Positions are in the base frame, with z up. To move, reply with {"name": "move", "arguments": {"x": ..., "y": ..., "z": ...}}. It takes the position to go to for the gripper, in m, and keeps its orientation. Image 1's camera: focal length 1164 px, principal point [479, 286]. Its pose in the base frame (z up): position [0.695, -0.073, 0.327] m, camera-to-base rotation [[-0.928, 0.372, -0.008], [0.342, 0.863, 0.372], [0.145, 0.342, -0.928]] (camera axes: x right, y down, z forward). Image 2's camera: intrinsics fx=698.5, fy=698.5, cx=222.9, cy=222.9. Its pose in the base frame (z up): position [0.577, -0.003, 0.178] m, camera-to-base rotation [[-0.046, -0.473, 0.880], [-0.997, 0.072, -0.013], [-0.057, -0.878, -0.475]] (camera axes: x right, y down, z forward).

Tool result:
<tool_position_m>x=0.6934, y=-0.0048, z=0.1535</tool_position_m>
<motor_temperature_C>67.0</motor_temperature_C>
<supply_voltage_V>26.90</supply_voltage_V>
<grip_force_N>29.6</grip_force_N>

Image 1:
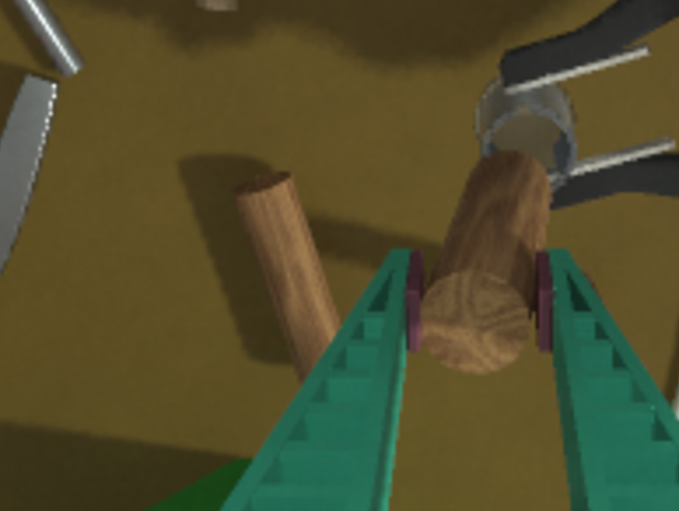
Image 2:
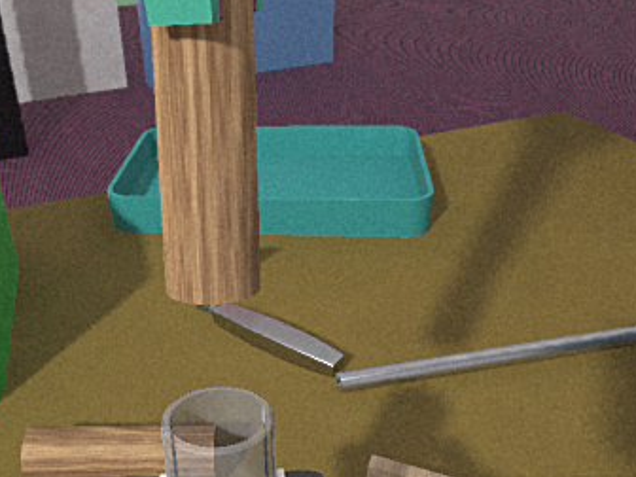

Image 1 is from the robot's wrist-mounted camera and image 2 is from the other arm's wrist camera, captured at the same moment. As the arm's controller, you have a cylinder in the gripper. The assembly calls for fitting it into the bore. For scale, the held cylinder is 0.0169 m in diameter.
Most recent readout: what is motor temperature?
67.0 C

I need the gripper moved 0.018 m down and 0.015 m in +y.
{"name": "move", "arguments": {"x": 0.6934, "y": 0.0102, "z": 0.1355}}

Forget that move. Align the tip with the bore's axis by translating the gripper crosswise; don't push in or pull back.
{"name": "move", "arguments": {"x": 0.6886, "y": -0.0038, "z": 0.1542}}
